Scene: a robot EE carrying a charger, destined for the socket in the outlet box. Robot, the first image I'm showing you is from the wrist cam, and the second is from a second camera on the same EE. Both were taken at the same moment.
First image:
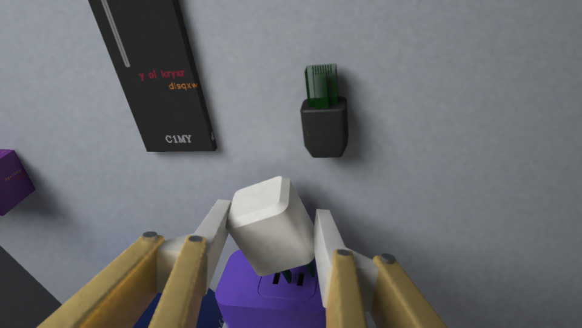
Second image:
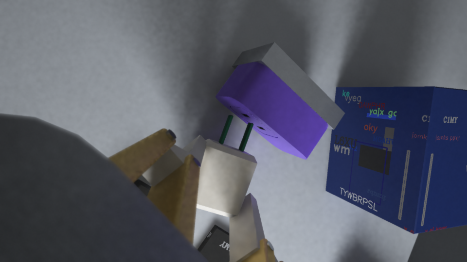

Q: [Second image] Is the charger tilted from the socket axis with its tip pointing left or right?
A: Left
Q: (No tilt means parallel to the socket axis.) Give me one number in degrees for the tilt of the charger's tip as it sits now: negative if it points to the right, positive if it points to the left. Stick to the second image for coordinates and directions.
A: +15°
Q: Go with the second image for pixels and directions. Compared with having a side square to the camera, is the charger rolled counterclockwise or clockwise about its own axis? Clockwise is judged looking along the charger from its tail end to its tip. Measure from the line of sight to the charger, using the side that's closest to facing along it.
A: Clockwise
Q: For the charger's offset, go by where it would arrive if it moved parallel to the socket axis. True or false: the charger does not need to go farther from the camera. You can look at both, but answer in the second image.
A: False
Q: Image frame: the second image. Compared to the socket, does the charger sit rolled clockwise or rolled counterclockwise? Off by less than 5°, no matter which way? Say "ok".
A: Counterclockwise
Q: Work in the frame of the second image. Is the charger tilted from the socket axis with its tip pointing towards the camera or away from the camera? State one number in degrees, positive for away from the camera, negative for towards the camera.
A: -6
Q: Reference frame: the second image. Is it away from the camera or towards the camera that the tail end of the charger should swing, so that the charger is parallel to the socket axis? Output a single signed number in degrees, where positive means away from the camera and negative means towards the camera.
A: -6
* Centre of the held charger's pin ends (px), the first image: [302, 275]
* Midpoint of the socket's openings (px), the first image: [288, 278]
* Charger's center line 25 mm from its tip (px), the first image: [281, 241]
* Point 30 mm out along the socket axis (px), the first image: [280, 236]
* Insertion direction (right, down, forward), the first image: [0.14, 0.84, 0.53]
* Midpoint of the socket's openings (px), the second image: [253, 121]
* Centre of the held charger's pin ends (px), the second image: [241, 119]
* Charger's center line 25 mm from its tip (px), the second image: [226, 160]
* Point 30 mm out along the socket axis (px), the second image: [223, 164]
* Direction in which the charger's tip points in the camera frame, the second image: [0.35, -0.94, 0.01]
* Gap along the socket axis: 3 mm
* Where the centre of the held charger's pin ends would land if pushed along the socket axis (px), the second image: [244, 114]
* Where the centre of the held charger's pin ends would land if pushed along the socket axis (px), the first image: [302, 280]
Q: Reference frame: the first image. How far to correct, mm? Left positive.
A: 7 mm
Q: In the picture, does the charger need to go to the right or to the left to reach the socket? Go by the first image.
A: It needs to go to the left.
